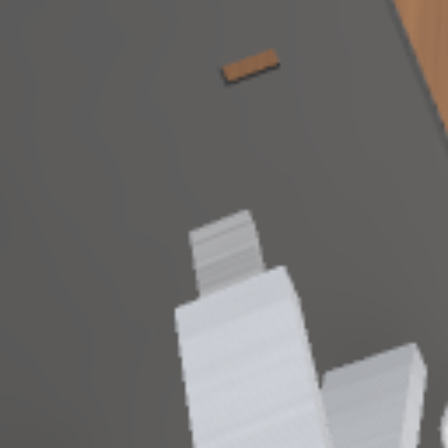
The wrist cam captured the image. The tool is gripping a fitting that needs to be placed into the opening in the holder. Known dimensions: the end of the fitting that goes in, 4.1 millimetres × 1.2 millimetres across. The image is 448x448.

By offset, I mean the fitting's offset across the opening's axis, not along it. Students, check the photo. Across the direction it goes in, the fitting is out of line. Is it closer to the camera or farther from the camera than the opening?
Farther
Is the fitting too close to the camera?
No.
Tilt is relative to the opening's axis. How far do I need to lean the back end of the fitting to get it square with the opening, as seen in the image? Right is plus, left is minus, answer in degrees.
-13°
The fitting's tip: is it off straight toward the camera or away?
Toward, by 3°.
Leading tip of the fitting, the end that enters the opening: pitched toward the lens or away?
Toward the lens
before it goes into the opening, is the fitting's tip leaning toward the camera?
yes
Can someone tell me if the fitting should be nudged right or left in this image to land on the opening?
It should be nudged left.
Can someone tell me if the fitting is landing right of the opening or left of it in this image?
It's landing right of it.
